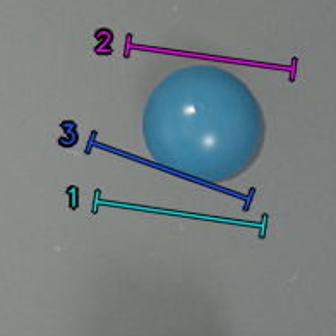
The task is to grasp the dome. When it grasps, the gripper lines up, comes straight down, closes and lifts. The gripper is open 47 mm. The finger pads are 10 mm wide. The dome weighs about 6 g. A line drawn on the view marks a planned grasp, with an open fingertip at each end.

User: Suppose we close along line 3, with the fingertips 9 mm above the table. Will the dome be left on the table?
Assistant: Yes.
